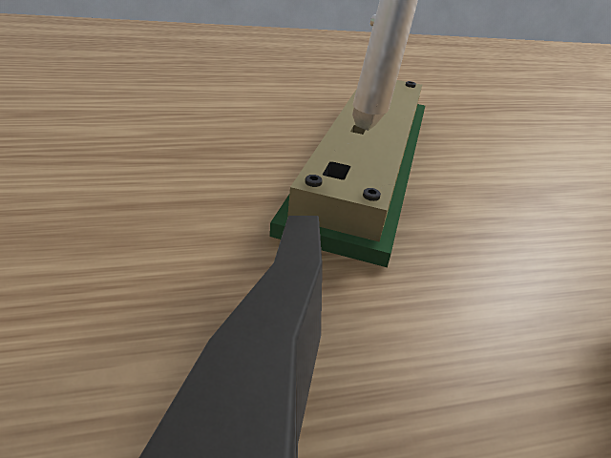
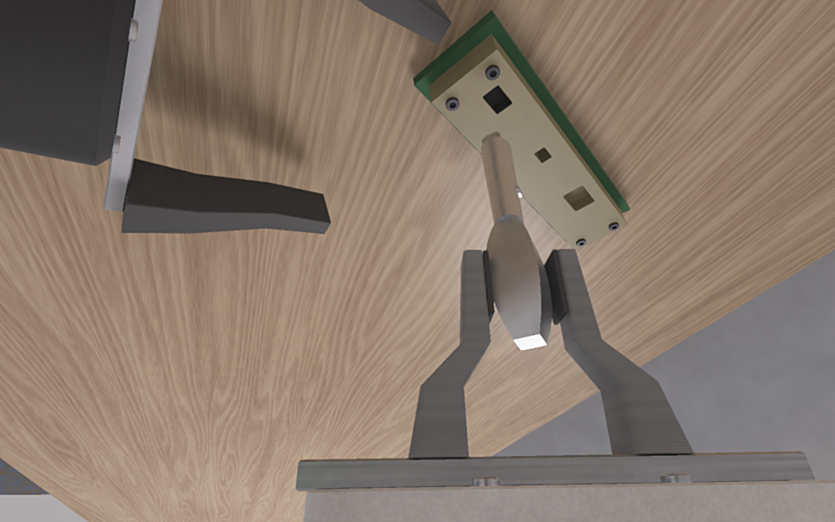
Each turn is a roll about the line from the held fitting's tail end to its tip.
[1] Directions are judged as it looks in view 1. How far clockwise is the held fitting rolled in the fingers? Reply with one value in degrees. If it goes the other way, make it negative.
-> -28
